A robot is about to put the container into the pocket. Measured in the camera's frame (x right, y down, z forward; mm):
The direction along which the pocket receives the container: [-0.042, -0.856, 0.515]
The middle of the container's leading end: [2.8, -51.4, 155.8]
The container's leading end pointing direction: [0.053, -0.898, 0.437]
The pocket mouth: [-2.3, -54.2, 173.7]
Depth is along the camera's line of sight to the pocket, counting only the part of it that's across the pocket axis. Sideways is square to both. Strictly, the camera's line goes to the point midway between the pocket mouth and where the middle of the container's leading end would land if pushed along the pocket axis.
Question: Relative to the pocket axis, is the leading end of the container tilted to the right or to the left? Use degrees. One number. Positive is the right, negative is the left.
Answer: 6

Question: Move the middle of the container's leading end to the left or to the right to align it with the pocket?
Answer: Left

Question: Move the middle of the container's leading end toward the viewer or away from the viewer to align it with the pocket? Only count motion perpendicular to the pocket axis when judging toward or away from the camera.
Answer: Away

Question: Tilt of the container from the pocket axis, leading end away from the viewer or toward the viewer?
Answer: Toward
